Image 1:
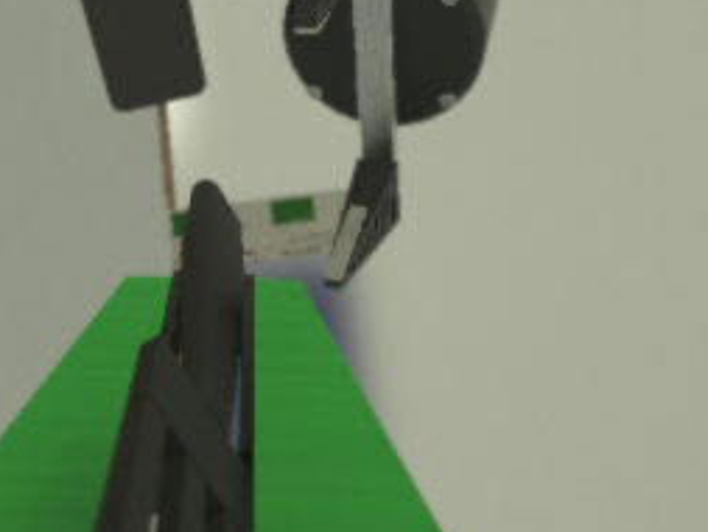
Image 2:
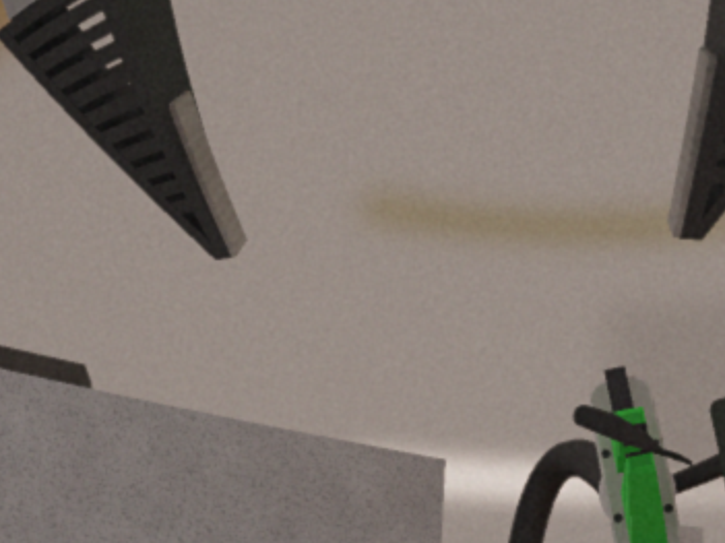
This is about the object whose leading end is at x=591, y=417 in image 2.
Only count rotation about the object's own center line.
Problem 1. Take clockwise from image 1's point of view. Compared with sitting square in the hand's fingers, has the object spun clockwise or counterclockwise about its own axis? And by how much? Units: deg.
31° counterclockwise
